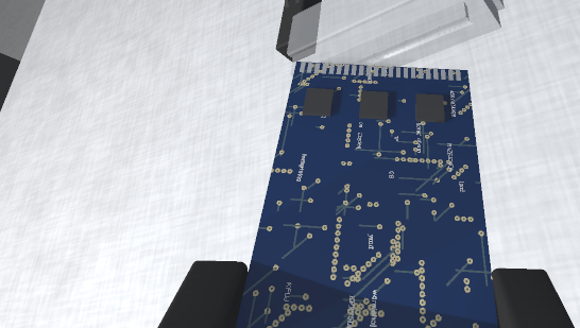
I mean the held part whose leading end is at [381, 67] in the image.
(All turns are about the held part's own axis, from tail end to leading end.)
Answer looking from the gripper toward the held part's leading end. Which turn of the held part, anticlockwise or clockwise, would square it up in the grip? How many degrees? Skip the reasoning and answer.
0°
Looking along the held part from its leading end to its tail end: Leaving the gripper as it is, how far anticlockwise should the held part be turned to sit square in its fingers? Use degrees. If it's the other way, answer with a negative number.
0
